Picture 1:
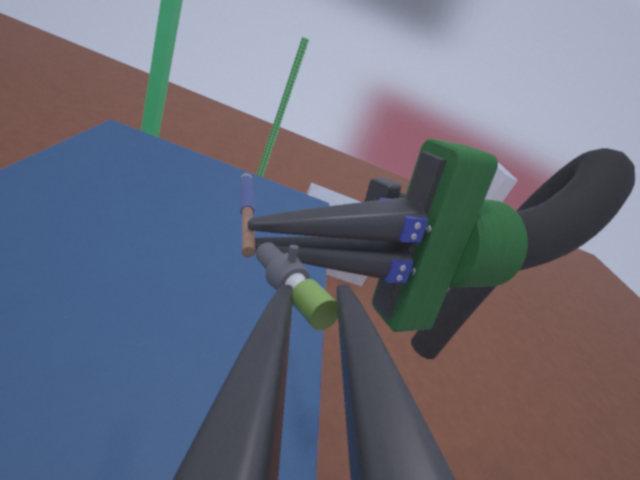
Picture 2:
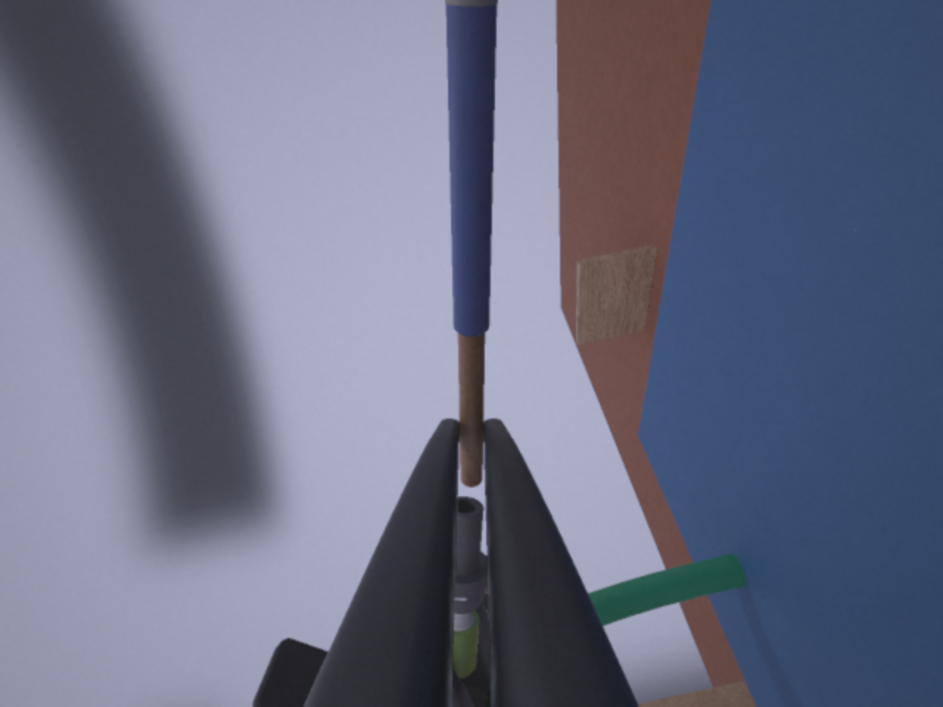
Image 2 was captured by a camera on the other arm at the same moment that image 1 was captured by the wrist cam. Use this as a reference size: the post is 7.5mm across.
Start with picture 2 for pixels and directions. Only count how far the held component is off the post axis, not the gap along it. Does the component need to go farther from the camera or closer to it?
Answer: Farther from the camera, by 9.2 mm.

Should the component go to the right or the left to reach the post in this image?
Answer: The right

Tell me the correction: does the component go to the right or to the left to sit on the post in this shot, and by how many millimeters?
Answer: To the right, 2.2 millimeters

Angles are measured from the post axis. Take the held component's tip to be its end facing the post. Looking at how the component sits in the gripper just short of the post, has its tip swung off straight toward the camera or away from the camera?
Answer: Its tip has swung 20° away from the camera.

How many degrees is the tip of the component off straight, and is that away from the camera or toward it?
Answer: 20°, away from the camera

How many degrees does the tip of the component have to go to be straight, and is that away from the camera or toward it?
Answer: 20°, toward the camera

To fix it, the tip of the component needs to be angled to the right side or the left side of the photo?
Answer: It needs to be angled to the left side.
